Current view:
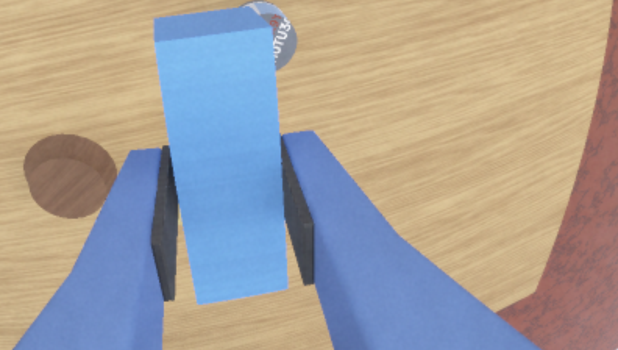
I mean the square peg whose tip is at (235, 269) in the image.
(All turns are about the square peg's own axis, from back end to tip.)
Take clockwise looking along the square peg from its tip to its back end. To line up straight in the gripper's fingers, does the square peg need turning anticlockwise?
Yes

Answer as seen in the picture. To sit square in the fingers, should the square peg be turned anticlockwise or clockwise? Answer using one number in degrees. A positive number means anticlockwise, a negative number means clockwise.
-5

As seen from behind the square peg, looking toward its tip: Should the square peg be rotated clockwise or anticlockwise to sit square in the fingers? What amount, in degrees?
Clockwise, 5°

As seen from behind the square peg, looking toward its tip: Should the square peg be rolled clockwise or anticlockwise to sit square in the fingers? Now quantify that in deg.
Clockwise, 5°
